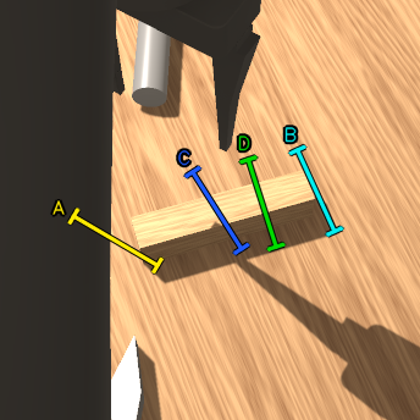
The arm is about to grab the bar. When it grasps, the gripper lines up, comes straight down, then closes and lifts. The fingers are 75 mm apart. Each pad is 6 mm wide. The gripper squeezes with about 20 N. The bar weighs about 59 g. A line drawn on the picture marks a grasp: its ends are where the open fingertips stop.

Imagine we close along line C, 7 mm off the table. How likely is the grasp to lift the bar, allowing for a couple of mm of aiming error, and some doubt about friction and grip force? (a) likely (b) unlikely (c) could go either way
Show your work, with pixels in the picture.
Open fingertips: (192, 172) and (241, 248)
Way in: clear.
The fingers overlap it by 23 mm from their tips.
Width at the pads: 26 mm
Once gripped, the pads press on it about 10° from head-on.
Weight: about 59 g
Center of mass: (223, 217), 0 mm horizontally from the middle of where it's gripped
The pads can hold that.
Answer: a
